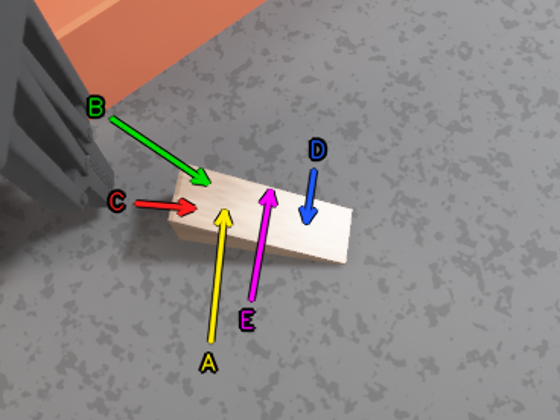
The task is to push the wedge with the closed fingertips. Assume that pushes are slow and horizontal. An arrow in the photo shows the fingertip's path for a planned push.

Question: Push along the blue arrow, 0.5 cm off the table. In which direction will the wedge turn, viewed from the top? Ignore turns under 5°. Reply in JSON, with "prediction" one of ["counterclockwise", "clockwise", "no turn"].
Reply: {"prediction": "clockwise"}
